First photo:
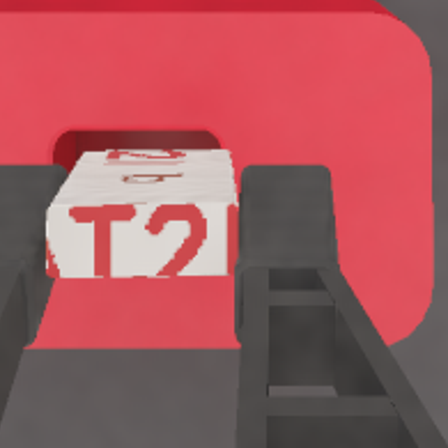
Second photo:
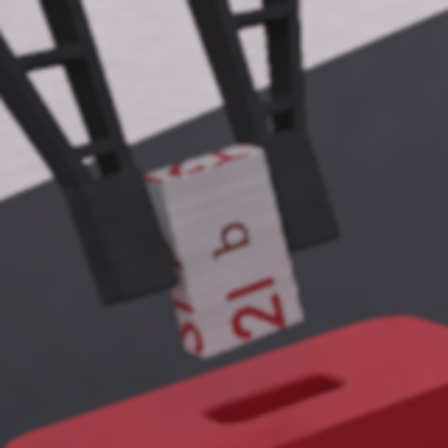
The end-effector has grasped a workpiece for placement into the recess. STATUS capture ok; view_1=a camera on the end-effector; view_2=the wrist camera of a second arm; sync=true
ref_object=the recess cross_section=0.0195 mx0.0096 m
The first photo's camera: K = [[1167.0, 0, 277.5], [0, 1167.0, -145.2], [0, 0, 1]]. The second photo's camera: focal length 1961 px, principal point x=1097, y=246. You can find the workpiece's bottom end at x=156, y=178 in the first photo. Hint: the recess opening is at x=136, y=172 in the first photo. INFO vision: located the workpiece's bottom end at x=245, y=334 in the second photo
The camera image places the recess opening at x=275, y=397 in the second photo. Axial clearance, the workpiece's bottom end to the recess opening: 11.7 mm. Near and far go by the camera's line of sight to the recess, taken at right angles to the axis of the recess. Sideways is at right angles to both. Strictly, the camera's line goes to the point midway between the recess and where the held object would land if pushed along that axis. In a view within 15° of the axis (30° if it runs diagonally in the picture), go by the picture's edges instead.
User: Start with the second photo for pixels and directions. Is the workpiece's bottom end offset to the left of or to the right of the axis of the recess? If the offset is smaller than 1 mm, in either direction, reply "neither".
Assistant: left
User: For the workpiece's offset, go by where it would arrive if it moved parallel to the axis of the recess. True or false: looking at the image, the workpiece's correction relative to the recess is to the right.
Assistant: True
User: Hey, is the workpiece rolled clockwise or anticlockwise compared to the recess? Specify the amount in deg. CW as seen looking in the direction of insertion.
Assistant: 0 degrees
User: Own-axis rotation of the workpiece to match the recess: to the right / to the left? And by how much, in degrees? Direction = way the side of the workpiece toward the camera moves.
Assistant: 0 degrees
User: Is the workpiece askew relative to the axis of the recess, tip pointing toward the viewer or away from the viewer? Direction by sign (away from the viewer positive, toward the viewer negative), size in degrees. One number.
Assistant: 3
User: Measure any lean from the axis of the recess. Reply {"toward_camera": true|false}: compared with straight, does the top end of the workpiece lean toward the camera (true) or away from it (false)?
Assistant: {"toward_camera": true}
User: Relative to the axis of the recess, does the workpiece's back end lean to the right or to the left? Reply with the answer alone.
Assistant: left
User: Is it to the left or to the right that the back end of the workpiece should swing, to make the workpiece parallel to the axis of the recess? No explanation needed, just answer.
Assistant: right
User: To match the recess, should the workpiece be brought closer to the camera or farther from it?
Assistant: Farther
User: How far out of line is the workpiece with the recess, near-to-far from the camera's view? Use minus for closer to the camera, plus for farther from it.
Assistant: -3.1 mm
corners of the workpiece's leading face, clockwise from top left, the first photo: x=81, y=151, x=231, y=149, x=231, y=206, x=80, y=208
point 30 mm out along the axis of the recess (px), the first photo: x=96, y=244
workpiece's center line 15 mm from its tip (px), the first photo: x=149, y=209
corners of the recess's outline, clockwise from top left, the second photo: x=198, y=412, x=317, y=371, x=351, y=382, x=230, y=425
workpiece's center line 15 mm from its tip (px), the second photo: x=222, y=240
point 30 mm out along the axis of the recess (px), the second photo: x=238, y=208
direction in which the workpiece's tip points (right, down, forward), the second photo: [0.07, 0.93, 0.37]
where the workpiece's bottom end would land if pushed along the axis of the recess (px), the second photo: x=260, y=407
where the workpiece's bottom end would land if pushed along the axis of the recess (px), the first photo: x=167, y=156
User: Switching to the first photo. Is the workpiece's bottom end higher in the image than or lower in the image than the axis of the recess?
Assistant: higher
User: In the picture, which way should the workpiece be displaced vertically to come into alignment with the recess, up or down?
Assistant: Down
